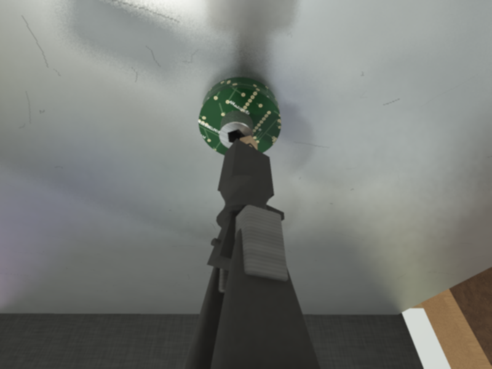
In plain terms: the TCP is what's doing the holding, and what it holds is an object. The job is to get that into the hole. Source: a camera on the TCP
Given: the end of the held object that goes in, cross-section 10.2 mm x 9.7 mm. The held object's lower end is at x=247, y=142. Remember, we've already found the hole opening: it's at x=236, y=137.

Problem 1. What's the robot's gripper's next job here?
Move the object 6.8 mm left and 1.9 mm towards the camera. Then guide it straight in.
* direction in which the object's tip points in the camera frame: [0.03, -0.74, 0.67]
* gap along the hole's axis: 2.0 mm
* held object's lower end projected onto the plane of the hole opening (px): x=247, y=140
